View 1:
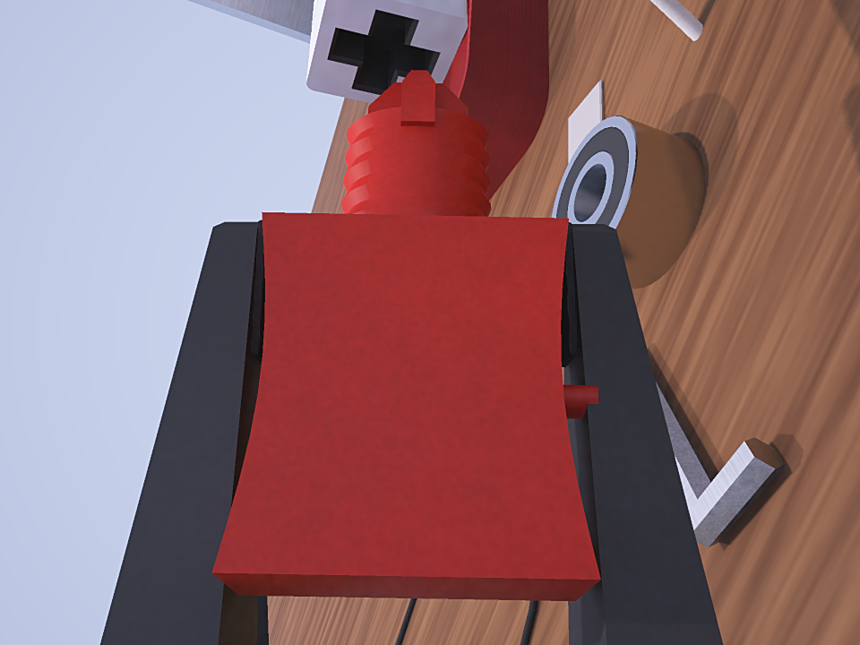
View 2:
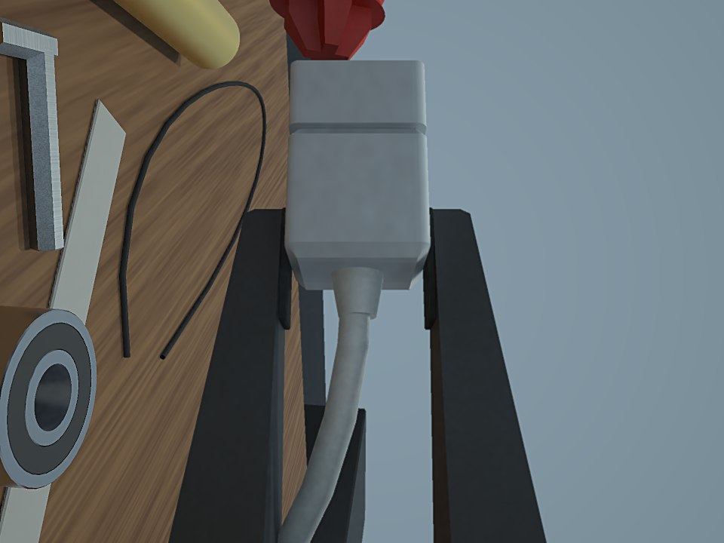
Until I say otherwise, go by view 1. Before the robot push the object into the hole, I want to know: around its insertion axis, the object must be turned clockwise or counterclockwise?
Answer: Clockwise

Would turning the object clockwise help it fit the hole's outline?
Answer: Yes.

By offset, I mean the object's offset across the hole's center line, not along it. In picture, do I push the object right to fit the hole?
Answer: No

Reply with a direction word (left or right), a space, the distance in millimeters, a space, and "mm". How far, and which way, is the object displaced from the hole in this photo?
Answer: right 5.0 mm
